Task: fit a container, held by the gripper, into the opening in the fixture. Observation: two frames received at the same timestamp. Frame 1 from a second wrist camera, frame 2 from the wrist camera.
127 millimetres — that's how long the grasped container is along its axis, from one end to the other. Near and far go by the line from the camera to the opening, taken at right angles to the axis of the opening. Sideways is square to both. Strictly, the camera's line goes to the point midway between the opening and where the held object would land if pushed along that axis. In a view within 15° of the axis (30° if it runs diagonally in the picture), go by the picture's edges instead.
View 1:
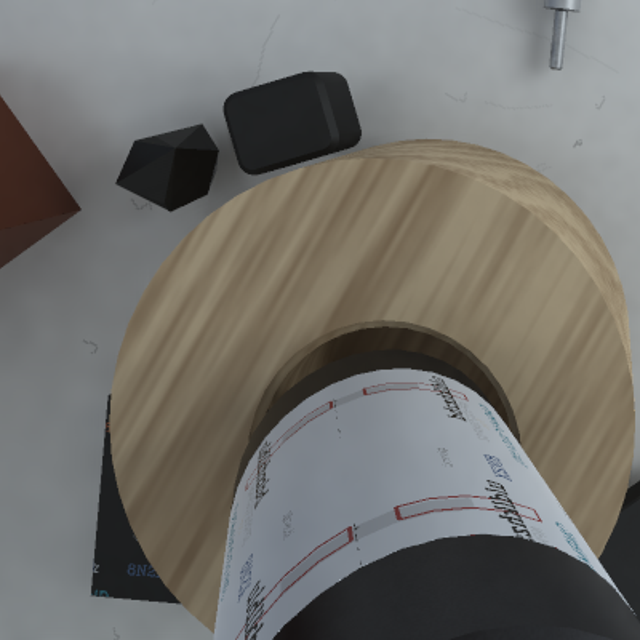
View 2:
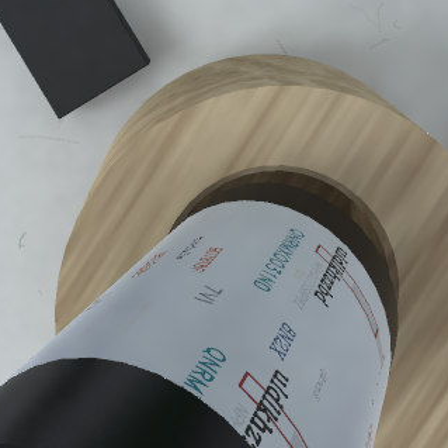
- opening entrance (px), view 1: x=384, y=458
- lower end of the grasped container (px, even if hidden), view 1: x=376, y=481
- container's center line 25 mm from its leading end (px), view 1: x=388, y=532
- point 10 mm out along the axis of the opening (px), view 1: x=372, y=477
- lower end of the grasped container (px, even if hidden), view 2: x=278, y=298
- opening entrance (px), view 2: x=277, y=286
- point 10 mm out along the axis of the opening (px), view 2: x=281, y=303
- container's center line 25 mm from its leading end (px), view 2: x=250, y=345
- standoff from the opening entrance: 9 mm
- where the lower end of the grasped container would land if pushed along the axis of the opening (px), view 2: x=275, y=282
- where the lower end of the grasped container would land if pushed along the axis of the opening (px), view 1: x=387, y=463

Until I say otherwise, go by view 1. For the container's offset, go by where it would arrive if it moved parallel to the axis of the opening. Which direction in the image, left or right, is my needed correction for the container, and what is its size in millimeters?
Left, 1 mm

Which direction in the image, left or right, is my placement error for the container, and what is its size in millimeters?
Right, 1 mm

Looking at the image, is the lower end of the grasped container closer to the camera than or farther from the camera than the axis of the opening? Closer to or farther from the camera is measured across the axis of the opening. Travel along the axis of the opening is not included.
farther

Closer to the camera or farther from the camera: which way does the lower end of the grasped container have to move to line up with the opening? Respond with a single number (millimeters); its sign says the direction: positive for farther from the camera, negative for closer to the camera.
-1

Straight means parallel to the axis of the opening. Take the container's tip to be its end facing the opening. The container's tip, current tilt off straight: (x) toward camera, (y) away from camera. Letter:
y

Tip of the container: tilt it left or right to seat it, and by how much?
Right by 16°

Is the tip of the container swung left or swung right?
It's swung left.
